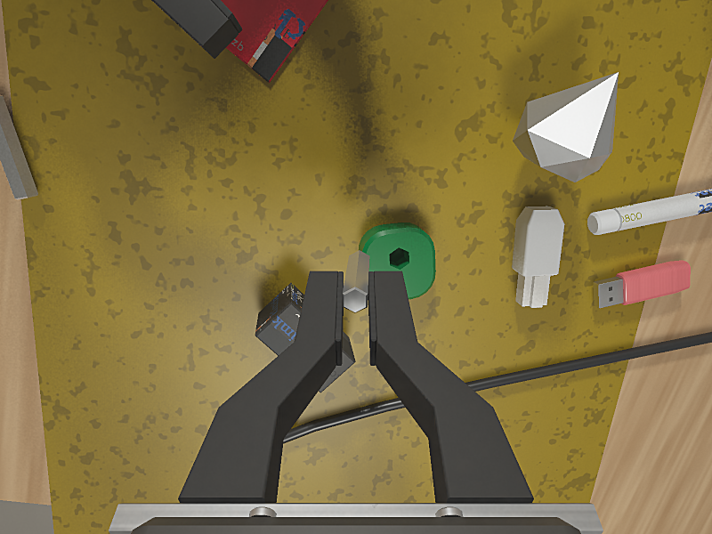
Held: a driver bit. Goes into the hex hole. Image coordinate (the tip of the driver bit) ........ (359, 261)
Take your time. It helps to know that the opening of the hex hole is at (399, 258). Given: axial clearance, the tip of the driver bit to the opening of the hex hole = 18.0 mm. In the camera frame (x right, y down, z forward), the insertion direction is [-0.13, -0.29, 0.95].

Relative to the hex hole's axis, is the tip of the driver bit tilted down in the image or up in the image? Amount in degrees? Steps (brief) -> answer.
Tip at (359, 261)
30 mm back along its center line: (355, 292)
If it were straight, that would be at (372, 287)
The difference has a component of 4.8 px down in the image
At about 3.05 px/mm, that's 4.8 / 3.05 = 1.6 mm
Its rear end leans asin(1.6 / 30) = 3° that way, so its tip points up in the image
So: up, 3°
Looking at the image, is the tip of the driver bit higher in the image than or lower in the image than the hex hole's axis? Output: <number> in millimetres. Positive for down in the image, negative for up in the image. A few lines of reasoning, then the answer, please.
Tip at (359, 261), hex hole at (399, 258)
Gap along the axis ≈ 18.0 mm
Pushed straight in, it lands at (353, 248)
Its miss has a component of 11.7 px up in the image
Scale that way ≈ 2.38 px/mm
Offset = 11.7 / 2.38 = 4.9 mm
So: -4.9
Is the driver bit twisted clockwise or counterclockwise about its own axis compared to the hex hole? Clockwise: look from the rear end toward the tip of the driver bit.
clockwise
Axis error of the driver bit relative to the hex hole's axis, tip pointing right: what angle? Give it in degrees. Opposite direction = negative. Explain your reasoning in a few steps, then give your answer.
Tip at (359, 261)
30 mm back along its center line: (355, 292)
If it were straight, that would be at (372, 287)
The difference has a component of 16.4 px left
At about 3.21 px/mm, that's 16.4 / 3.21 = 5.1 mm
Its rear end leans asin(5.1 / 30) = 10° that way, so its tip points right
So: 10
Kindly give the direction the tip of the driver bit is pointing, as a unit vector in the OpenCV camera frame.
[0.04, -0.34, 0.94]
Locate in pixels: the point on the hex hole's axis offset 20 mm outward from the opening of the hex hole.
(410, 273)
